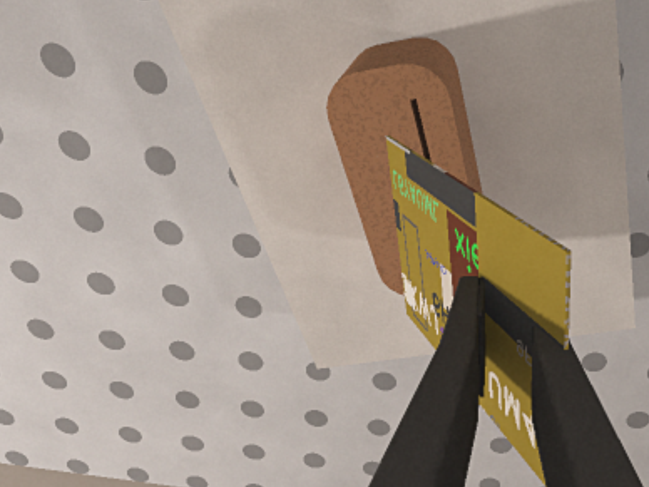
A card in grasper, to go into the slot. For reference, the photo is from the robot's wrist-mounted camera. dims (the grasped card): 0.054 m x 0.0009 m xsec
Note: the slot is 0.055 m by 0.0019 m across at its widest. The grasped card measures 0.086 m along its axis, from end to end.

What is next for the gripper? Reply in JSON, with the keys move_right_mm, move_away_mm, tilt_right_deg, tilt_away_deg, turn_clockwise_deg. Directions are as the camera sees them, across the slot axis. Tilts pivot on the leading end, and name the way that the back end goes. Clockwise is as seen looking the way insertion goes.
{"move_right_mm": 6.8, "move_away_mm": -3.5, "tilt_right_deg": -25, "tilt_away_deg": 15, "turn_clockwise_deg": -9}
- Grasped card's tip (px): (398, 230)
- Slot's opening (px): (433, 184)
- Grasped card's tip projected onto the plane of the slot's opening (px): (410, 188)
